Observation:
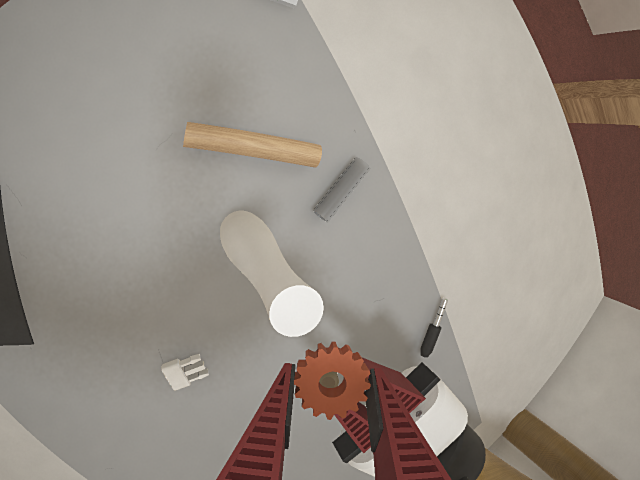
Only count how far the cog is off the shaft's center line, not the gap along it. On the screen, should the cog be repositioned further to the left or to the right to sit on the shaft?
It should be repositioned further to the left.
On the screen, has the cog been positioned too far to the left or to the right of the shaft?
It has been positioned too far to the right.
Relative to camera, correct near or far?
Far
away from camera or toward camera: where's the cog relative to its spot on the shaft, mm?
toward camera, 5.3 mm
